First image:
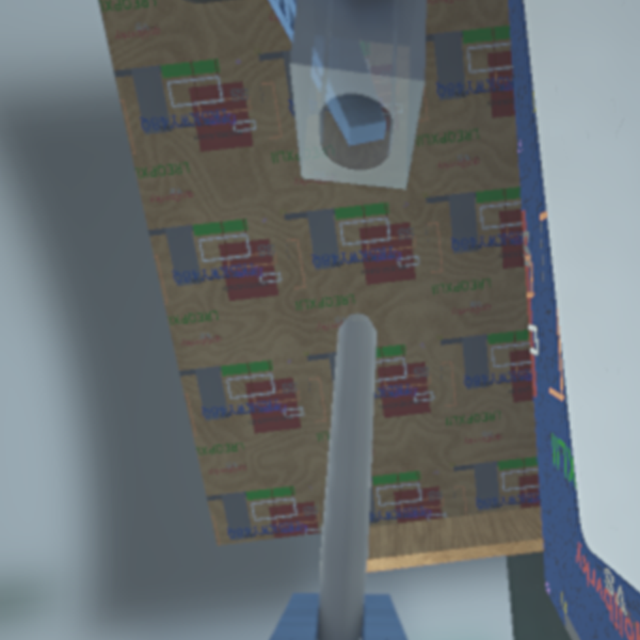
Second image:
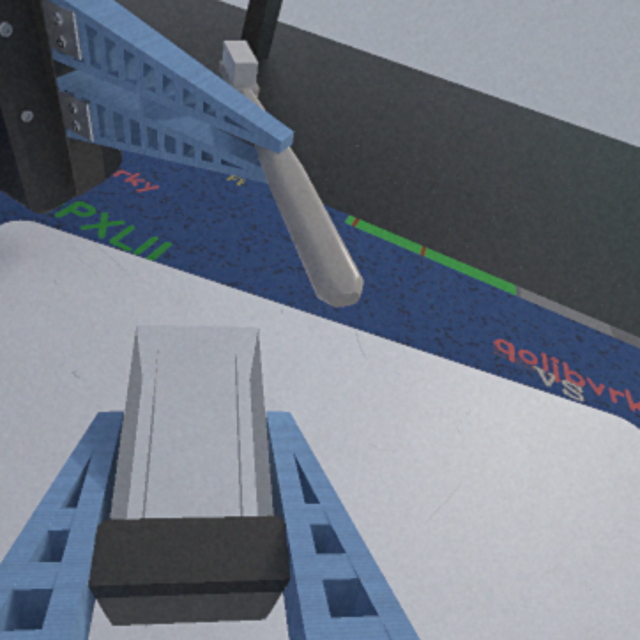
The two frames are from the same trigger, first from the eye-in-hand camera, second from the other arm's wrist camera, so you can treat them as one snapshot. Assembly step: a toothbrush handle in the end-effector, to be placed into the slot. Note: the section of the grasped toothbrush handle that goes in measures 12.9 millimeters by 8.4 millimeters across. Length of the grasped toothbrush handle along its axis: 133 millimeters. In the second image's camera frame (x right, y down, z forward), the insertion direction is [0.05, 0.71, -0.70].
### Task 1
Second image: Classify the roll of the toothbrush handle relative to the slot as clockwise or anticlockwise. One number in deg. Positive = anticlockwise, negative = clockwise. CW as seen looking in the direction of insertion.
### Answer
1
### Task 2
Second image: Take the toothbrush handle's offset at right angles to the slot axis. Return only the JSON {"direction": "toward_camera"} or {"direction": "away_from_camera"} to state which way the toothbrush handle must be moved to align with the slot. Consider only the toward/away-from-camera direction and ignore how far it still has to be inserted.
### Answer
{"direction": "toward_camera"}
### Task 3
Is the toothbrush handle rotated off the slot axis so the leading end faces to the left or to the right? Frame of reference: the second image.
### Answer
Right
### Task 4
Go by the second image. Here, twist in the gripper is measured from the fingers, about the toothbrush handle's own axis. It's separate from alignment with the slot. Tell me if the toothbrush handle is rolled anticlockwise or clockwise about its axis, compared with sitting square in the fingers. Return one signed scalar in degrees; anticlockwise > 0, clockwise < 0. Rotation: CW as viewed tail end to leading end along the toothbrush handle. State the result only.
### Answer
0
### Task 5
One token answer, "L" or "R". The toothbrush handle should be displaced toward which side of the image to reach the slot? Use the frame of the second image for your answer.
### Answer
L
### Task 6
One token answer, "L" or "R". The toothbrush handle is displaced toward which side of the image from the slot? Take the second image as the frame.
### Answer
R
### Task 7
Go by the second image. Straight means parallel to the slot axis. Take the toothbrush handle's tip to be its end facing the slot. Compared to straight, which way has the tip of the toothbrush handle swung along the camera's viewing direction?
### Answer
Away from the camera
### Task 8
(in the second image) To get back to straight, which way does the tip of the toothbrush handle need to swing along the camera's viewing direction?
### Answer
Toward the camera
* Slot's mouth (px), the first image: [356, 135]
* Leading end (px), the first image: [358, 324]
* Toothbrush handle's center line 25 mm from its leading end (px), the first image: [352, 422]
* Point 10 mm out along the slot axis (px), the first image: [353, 184]
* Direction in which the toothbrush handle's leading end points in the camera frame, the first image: [0.00, -0.90, 0.44]
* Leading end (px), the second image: [345, 300]
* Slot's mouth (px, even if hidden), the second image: [197, 354]
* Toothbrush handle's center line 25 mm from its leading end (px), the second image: [313, 233]
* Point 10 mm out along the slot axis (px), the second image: [198, 317]
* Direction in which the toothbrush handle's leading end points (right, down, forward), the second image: [0.23, 0.71, -0.66]
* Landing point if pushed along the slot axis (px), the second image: [360, 361]
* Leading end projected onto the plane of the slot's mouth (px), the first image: [361, 254]
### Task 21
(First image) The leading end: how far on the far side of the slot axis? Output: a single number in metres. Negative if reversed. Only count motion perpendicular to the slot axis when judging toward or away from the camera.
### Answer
0.0367
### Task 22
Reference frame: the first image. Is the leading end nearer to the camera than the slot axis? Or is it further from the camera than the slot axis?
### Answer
Further
